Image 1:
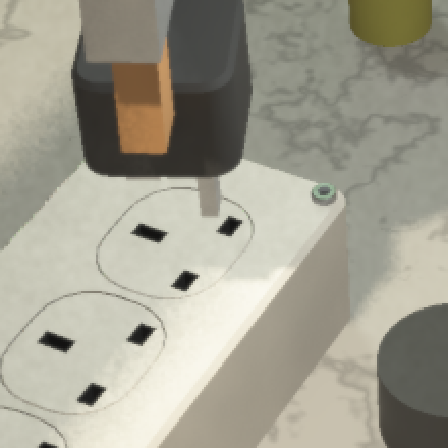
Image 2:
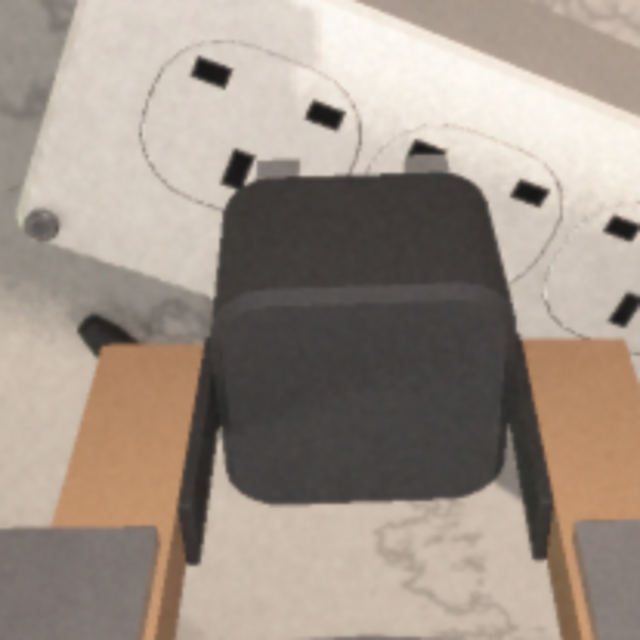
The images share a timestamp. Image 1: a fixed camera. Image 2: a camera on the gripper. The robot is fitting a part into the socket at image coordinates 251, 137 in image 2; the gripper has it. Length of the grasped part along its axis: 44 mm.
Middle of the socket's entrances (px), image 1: [175, 242]
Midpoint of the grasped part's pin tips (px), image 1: [176, 175]
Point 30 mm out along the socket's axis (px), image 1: [166, 151]
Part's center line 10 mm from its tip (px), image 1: [172, 144]
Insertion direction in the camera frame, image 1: [0.02, 0.80, 0.60]
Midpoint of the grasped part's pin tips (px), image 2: [352, 220]
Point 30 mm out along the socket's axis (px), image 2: [238, 223]
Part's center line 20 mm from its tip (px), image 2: [357, 297]
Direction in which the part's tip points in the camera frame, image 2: [-0.03, -0.60, 0.80]
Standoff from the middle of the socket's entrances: 38.7 mm
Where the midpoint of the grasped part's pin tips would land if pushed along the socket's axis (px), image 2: [352, 108]
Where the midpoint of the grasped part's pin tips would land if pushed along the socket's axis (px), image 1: [188, 295]
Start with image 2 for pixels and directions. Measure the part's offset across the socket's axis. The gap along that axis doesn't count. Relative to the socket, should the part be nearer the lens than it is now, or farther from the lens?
Farther
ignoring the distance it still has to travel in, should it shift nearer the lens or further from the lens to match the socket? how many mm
further from the lens, 7.6 mm
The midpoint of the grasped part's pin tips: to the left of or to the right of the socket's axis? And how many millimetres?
18.2 mm right
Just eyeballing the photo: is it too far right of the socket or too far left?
It's too far right.
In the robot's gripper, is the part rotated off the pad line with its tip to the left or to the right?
Left
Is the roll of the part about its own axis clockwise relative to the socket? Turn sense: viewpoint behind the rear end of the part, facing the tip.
No
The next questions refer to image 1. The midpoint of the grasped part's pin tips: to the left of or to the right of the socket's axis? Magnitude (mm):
1.9 mm right
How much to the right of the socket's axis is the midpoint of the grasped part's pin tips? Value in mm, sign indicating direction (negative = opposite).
+1.9
